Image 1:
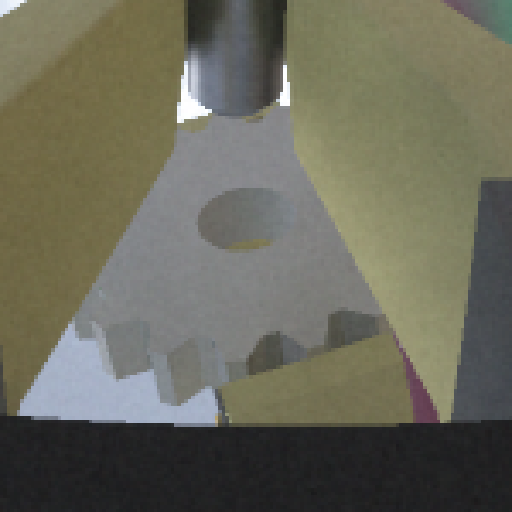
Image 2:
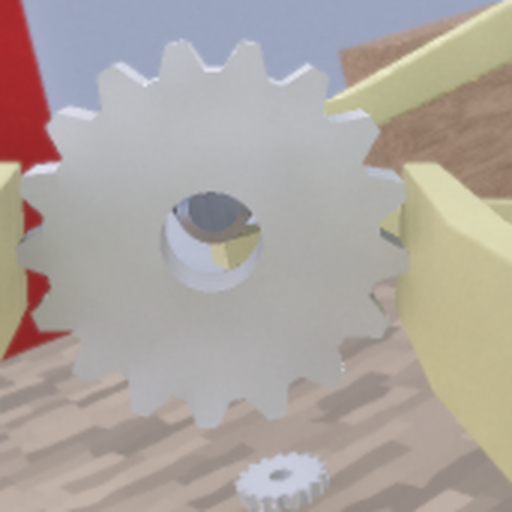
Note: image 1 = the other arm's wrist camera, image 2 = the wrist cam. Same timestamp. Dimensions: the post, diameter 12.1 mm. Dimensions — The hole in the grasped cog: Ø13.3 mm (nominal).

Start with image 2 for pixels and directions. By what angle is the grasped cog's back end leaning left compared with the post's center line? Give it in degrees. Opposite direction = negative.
+2
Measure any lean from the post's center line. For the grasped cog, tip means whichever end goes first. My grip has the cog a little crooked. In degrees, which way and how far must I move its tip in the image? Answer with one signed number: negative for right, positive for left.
2°
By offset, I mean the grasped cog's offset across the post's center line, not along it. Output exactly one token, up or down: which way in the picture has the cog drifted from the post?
down
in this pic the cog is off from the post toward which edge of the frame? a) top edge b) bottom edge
b
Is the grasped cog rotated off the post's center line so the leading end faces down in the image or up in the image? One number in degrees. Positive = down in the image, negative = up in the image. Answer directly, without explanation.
-8
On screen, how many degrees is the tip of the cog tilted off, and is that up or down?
8°, up
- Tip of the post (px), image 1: (234, 100)
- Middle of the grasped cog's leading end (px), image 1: (245, 218)
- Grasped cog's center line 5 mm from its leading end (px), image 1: (249, 245)
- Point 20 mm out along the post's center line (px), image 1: (232, 226)
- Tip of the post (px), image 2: (213, 207)
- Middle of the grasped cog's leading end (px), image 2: (213, 226)
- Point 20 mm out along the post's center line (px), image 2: (213, 214)
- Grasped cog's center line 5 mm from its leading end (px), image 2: (212, 234)
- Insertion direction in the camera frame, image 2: [0.07, 0.00, 1.00]
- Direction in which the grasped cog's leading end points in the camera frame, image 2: [0.10, -0.14, 0.99]
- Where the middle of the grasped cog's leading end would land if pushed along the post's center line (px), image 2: (212, 218)
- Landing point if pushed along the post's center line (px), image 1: (248, 98)
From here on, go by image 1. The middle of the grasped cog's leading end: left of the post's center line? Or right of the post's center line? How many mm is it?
1.7 mm right
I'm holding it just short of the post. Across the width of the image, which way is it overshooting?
To the right.
